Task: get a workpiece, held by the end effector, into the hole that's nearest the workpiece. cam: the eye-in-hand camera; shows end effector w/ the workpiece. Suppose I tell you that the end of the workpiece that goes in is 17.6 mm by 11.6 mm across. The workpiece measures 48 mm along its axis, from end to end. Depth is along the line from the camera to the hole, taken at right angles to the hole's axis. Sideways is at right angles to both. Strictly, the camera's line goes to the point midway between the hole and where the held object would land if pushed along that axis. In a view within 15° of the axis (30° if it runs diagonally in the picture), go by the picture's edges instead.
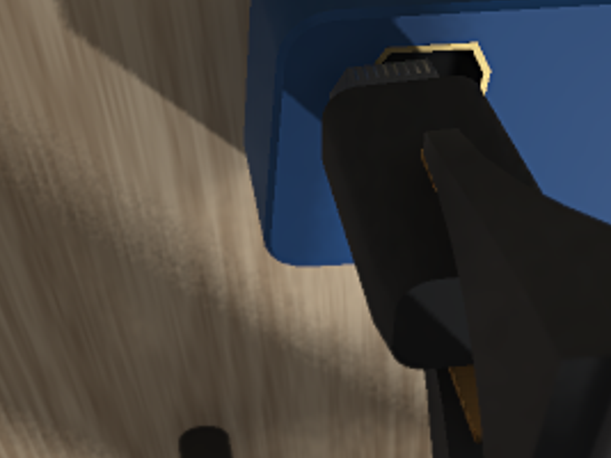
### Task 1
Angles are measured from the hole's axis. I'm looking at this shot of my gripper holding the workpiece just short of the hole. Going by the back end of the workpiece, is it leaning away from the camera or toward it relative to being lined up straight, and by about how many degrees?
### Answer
Toward the camera, 2°
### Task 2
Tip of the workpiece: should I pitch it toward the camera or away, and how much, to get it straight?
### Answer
Toward, 2°
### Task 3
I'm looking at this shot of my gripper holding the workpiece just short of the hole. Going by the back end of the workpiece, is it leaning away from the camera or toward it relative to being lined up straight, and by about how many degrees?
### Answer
Toward the camera, 2°
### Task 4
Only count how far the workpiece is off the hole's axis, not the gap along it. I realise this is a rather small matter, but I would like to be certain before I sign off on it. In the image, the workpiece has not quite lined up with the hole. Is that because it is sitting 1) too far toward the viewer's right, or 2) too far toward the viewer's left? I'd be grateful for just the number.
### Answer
2
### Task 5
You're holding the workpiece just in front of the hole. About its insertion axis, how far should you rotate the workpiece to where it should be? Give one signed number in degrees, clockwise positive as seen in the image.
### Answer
+4°
